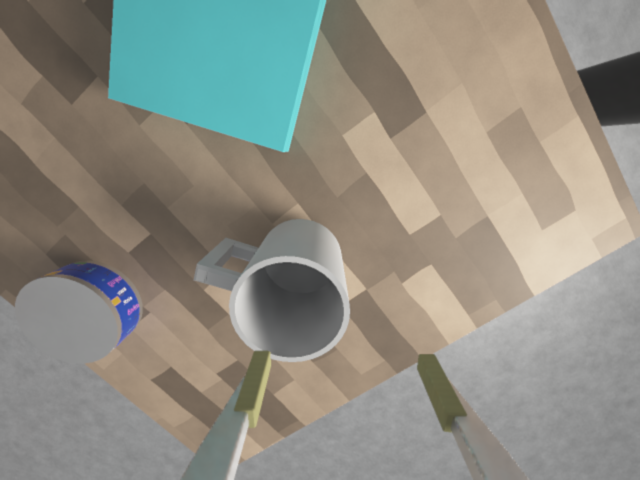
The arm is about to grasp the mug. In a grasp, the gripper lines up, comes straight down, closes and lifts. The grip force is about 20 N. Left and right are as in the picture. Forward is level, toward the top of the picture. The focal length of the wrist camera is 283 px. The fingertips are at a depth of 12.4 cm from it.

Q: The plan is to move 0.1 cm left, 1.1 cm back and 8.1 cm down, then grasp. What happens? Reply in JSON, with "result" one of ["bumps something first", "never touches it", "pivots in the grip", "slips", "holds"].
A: {"result": "holds"}

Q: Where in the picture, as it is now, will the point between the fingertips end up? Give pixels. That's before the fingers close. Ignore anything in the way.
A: [335, 292]

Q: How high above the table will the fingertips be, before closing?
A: 5.6 cm

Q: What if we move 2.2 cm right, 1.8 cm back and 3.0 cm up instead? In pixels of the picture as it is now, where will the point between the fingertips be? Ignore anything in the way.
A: [408, 462]

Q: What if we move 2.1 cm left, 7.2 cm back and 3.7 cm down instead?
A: [305, 409]
